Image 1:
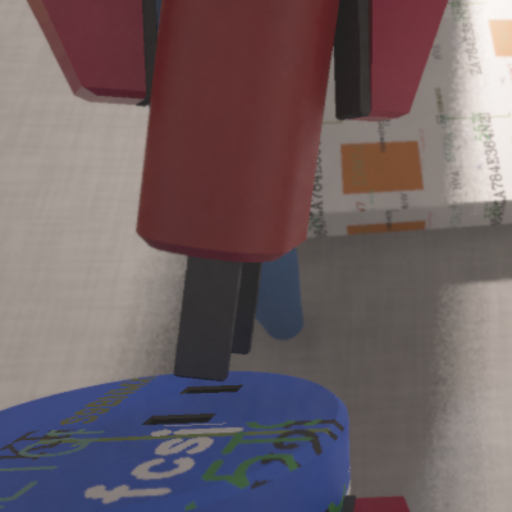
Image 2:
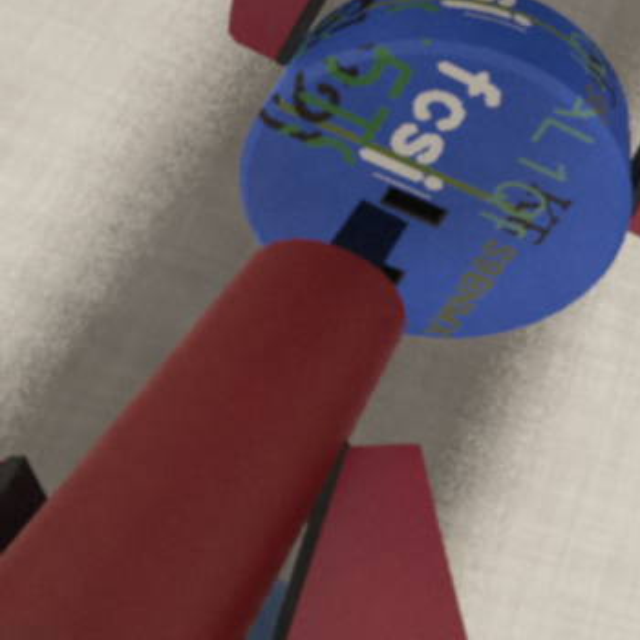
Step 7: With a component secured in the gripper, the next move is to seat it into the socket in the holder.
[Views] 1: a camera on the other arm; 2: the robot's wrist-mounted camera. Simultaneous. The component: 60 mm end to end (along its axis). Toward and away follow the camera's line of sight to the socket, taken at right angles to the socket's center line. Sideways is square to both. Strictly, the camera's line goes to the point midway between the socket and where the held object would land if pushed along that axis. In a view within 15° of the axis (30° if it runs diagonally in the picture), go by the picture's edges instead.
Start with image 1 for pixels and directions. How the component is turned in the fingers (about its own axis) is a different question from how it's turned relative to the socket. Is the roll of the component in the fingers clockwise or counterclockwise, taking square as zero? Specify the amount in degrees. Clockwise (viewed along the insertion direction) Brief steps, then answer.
Across its tip, its midline runs from [191, 361] to [238, 366]
Square in the fingers, that would run from [190, 365] to [238, 363]
So it's rolled about 30° clockwise
Answer: Clockwise, 30°

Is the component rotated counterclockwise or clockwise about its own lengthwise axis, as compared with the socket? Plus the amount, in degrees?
Counterclockwise, 3°

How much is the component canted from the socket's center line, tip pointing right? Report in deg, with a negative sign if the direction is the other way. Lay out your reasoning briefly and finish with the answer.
Tip at [214, 364]
30 mm back along its center line: [242, 150]
If it were straight, that would be at [203, 146]
The difference has a component of 37.7 px right
At about 8.12 px/mm, that's 37.7 / 8.12 = 4.6 mm
Its tail end leans asin(4.6 / 30) = 9° that way, so its tip points left
Answer: -9

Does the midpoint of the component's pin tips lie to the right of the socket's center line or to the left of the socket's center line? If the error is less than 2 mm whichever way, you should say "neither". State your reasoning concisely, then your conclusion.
Tip at [214, 364], socket at [196, 403]
Gap along the axis ≈ 6.3 mm
Pushed straight in, it lands at [217, 408]
Its miss has a component of 20.1 px right
Scale that way ≈ 7.83 px/mm
Offset = 20.1 / 7.83 = 2.6 mm
Answer: Right

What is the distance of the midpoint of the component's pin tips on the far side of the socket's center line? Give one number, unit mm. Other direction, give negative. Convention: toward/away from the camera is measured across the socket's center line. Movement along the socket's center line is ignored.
-3.5

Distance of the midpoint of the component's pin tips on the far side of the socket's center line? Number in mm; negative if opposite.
-3.5
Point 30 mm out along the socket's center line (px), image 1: [185, 193]
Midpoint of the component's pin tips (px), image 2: [364, 248]
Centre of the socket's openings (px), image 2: [392, 238]
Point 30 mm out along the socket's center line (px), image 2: [334, 424]
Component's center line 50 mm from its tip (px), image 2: [113, 630]
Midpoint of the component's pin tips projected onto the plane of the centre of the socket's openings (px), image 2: [375, 215]
